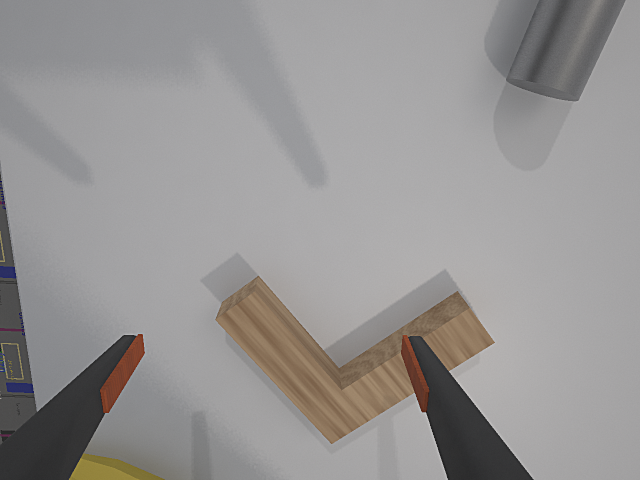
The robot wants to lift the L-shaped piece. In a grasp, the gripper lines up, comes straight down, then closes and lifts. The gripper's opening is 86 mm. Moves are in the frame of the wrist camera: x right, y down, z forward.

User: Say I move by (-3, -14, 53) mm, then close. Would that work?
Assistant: No

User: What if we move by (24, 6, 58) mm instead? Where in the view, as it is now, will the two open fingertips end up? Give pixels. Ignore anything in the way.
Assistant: (245, 328) and (431, 329)

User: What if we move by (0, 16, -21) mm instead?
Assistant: (115, 417) and (414, 416)

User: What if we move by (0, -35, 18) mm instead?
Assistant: (162, 238) and (393, 240)

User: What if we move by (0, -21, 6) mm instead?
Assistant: (151, 278) and (398, 280)

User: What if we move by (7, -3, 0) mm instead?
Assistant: (166, 333) and (423, 334)

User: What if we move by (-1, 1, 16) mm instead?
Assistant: (158, 335) and (391, 335)
